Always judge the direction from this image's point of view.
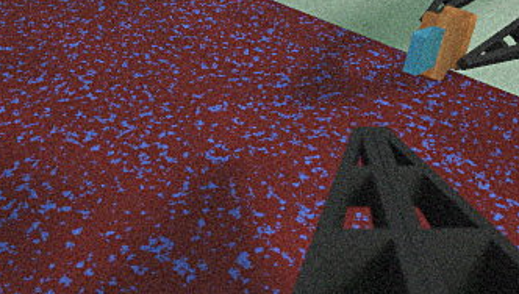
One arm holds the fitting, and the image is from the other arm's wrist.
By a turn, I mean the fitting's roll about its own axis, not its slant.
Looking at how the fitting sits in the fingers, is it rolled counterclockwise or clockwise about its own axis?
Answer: Counterclockwise
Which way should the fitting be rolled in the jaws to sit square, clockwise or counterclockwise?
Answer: Clockwise
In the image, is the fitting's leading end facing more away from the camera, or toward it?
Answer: Toward
